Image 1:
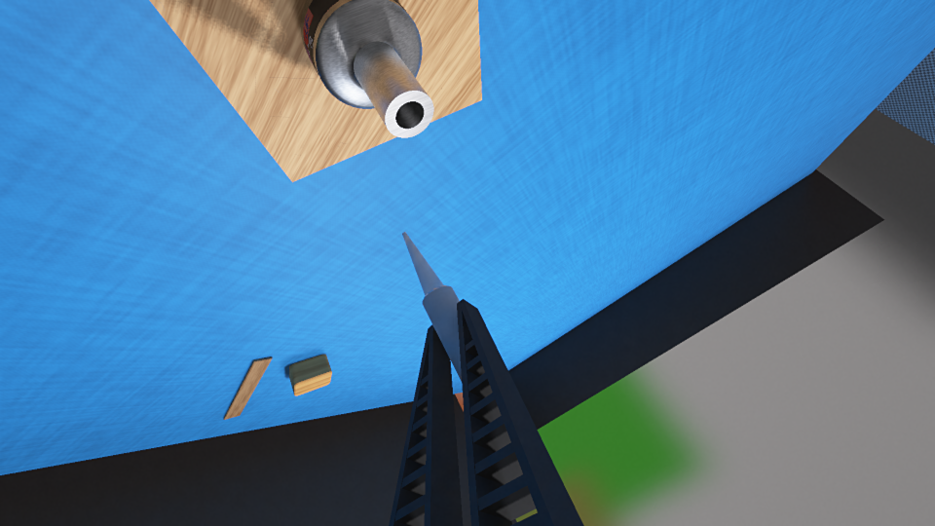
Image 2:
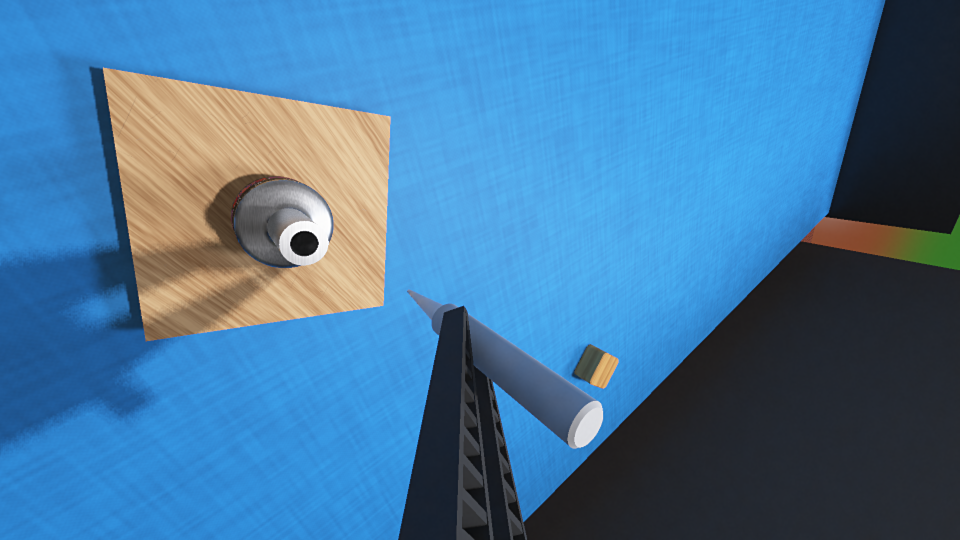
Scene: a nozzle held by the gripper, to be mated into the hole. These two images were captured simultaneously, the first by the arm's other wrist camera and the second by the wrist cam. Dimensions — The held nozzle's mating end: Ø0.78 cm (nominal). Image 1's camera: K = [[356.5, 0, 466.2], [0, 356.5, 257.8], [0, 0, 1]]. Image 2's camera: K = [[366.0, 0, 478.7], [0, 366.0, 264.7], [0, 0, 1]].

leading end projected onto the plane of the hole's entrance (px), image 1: (388, 204)
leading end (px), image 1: (404, 233)
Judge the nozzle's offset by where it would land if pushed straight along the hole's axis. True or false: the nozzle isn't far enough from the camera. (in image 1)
False
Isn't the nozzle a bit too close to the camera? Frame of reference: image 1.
No
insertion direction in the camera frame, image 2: [-0.59, -0.28, 0.76]
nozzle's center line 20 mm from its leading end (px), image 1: (426, 275)
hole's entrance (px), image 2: (304, 243)
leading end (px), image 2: (408, 291)
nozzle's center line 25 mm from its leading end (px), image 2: (440, 314)
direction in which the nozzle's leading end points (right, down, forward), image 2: [-0.59, -0.28, 0.76]
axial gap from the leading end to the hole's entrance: 15.3 mm
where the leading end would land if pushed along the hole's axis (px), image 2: (393, 279)
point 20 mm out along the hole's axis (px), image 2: (318, 258)
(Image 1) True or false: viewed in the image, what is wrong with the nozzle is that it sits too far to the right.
False
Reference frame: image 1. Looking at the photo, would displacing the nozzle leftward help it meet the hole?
No
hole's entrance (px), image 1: (410, 115)
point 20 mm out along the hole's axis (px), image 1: (437, 156)
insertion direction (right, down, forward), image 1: [-0.47, -0.77, 0.44]
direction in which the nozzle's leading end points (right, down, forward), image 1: [-0.47, -0.77, 0.44]
